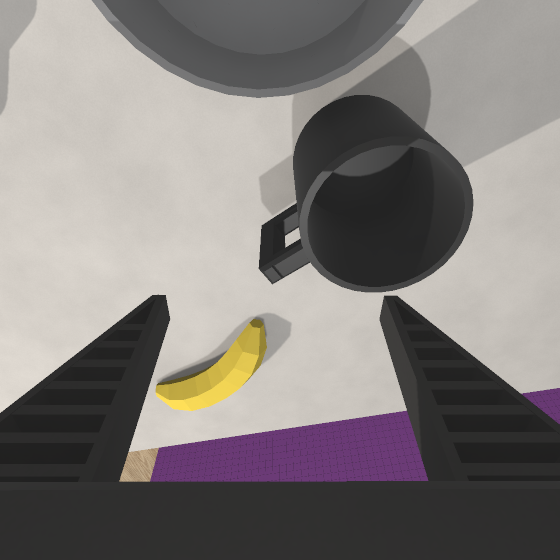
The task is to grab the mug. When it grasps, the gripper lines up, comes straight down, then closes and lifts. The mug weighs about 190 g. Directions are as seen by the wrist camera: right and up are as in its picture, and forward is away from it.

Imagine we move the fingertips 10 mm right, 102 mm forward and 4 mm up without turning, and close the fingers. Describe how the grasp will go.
The fingers miss it, and close on air.
